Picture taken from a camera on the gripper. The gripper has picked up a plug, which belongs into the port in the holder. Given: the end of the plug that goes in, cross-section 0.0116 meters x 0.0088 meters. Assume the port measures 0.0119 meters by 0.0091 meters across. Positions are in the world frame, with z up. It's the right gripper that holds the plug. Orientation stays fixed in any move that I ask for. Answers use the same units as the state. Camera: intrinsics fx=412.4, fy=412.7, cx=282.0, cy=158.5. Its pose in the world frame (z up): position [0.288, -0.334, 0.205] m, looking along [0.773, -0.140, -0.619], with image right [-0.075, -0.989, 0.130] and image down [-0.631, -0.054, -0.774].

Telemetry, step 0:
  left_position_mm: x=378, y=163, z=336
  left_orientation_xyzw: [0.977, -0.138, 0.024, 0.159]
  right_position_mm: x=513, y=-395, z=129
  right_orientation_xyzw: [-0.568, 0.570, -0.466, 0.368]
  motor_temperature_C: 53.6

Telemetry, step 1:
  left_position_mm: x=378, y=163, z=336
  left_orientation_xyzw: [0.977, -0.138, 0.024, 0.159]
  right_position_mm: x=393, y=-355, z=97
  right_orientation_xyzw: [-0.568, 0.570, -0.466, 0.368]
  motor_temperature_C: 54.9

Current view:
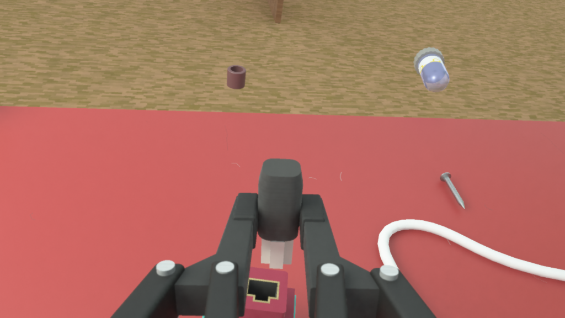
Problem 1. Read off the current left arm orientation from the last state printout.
[0.977, -0.138, 0.024, 0.159]

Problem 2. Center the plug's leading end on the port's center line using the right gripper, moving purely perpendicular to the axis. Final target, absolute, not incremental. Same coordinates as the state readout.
x=391, y=-351, z=97
